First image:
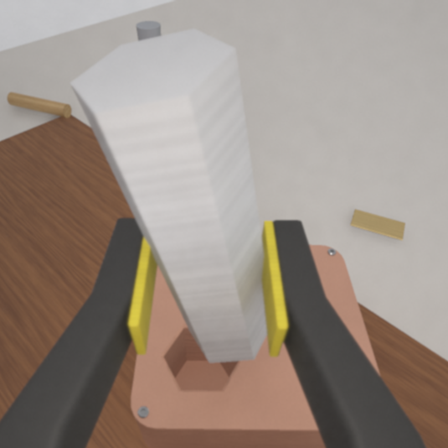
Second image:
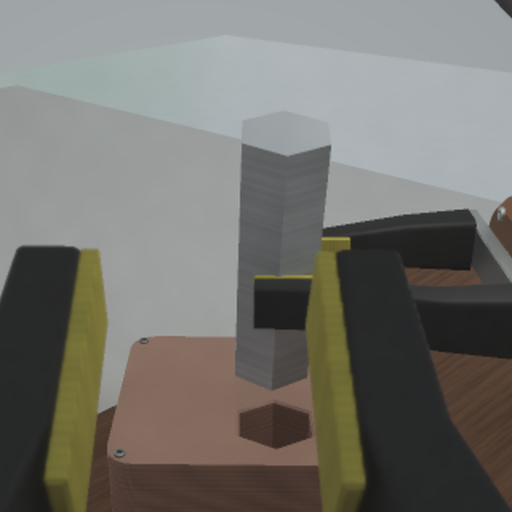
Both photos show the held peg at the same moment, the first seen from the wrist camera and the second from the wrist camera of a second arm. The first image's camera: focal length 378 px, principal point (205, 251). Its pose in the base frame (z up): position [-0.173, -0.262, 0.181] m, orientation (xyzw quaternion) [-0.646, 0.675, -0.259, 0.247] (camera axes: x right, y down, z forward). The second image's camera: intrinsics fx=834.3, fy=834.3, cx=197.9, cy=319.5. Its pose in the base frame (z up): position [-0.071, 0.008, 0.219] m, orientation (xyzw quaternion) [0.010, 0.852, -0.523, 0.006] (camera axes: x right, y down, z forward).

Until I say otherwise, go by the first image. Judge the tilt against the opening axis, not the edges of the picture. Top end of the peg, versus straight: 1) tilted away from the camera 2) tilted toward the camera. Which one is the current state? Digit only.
2
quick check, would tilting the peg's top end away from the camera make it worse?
no
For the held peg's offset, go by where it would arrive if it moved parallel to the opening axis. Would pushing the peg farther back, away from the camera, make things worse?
Yes
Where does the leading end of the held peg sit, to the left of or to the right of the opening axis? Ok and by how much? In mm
10.7 mm right
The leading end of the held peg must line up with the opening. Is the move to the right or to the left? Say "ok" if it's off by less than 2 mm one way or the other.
left
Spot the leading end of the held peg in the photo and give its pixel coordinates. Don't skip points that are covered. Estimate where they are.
(230, 326)
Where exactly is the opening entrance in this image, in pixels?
(202, 355)
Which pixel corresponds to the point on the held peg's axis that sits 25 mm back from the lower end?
(218, 289)
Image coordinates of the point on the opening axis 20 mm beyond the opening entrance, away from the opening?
(201, 331)
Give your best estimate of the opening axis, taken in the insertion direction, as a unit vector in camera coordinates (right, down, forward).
[0.00, 0.67, 0.74]
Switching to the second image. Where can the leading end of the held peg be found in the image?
(270, 362)
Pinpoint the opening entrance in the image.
(274, 423)
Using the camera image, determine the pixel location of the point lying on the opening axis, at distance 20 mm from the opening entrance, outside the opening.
(275, 379)
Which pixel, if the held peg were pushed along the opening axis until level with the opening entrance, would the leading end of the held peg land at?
(269, 407)
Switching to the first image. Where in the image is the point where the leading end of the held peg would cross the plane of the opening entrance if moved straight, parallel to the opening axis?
(227, 352)
